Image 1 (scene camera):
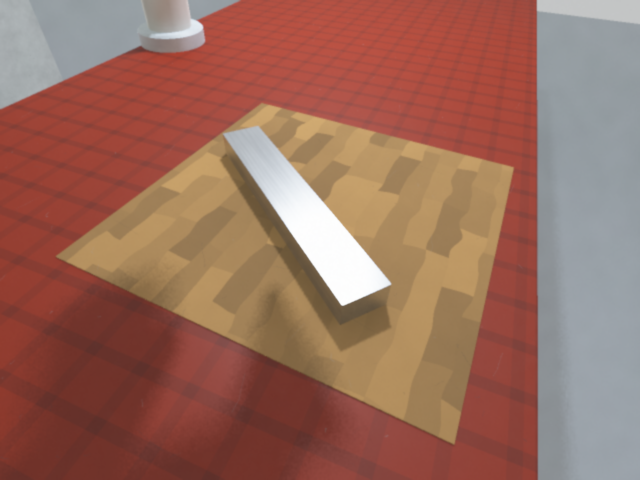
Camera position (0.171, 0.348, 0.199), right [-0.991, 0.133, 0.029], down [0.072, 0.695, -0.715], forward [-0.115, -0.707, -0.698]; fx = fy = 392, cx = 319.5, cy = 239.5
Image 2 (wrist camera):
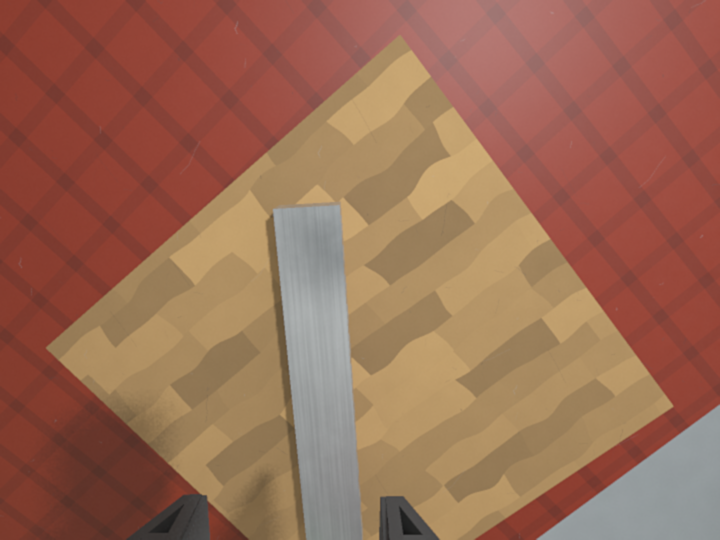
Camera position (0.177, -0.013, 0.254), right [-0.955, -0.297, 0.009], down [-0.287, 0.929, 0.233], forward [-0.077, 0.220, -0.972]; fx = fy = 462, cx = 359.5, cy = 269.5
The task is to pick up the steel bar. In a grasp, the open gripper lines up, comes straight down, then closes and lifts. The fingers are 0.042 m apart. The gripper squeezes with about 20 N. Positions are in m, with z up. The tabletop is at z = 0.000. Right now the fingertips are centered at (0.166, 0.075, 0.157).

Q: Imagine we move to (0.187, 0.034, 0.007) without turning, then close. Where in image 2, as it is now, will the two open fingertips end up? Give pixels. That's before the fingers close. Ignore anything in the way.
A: (272, 237) and (350, 239)

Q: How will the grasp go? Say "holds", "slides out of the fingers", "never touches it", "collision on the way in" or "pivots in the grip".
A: pivots in the grip
